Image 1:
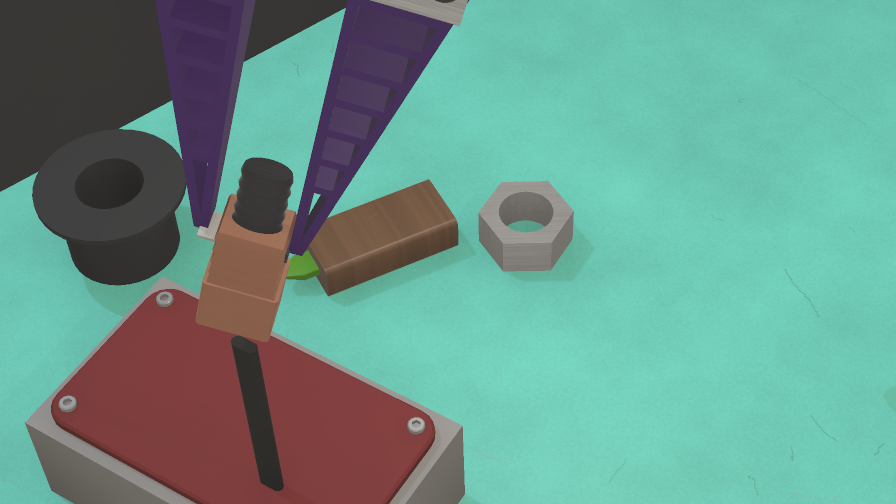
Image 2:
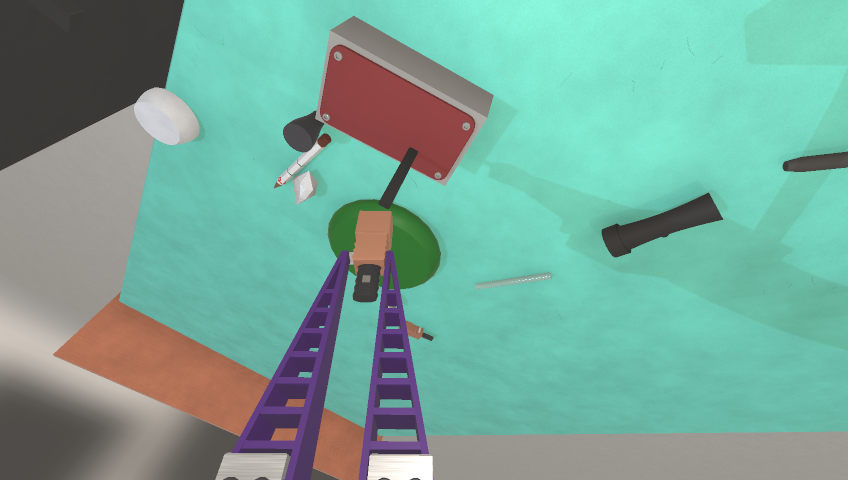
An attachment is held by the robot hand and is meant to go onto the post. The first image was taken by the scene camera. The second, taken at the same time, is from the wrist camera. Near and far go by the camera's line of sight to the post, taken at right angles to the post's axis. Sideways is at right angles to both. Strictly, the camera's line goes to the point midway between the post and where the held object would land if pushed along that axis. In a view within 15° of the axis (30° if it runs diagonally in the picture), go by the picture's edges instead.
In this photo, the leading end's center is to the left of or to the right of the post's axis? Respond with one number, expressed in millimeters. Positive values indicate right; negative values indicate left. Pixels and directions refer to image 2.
0.1
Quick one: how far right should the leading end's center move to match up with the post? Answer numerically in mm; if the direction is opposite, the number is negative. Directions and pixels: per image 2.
-0.1
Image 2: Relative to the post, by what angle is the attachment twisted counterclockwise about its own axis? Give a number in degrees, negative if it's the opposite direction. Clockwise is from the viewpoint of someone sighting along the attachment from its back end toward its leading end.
22.2
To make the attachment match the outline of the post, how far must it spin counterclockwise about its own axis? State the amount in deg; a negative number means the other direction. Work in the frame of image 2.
-22.2
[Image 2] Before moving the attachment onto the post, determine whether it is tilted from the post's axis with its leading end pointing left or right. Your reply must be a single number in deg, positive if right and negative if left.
-13.1
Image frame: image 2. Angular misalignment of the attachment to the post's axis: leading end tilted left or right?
left
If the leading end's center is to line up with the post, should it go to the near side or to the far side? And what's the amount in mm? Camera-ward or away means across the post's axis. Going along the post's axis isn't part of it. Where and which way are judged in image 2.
0.1 mm to the far side
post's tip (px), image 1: [244, 344]
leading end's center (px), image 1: [238, 311]
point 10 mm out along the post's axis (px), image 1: [238, 317]
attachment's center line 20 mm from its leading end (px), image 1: [249, 257]
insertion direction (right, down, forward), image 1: [0.03, 0.65, 0.76]
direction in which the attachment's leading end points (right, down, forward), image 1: [-0.22, 0.60, 0.77]
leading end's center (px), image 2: [376, 219]
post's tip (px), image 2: [384, 205]
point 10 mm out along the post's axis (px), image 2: [377, 217]
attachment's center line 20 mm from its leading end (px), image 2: [372, 248]
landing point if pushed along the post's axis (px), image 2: [384, 205]
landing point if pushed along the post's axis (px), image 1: [244, 344]
